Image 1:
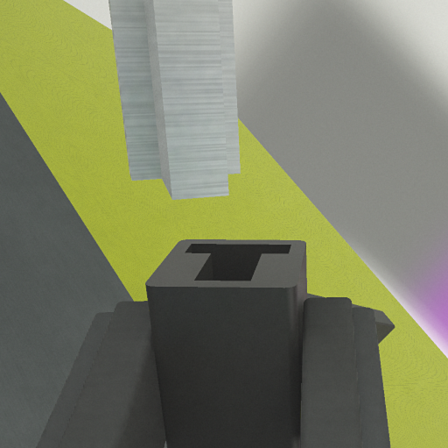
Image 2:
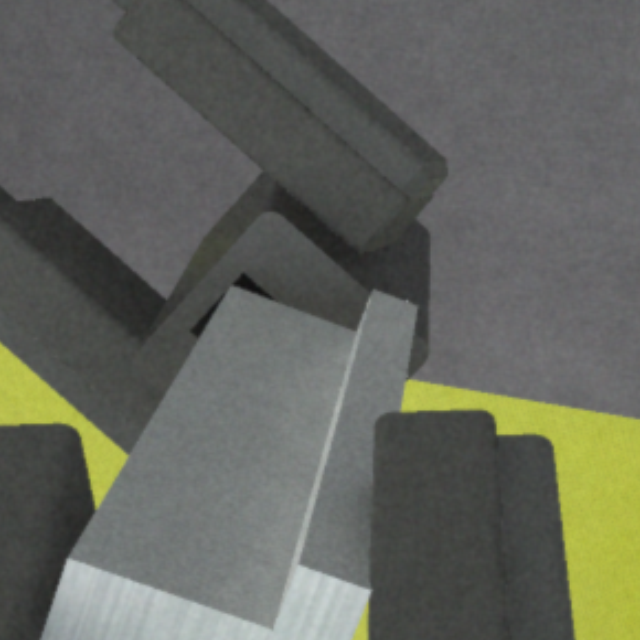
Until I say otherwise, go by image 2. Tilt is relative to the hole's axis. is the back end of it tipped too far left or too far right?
left
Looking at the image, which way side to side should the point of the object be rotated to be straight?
Left
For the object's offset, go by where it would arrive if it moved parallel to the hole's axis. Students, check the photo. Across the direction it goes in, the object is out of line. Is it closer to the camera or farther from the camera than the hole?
Closer
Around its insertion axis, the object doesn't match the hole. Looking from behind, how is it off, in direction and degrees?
Counter-clockwise by 21.8°
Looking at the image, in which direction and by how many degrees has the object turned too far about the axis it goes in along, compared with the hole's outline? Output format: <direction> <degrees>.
counterclockwise 21.8
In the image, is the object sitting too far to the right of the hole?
Yes
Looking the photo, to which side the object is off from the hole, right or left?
Right
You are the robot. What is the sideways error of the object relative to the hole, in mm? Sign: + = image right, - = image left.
+1.9 mm
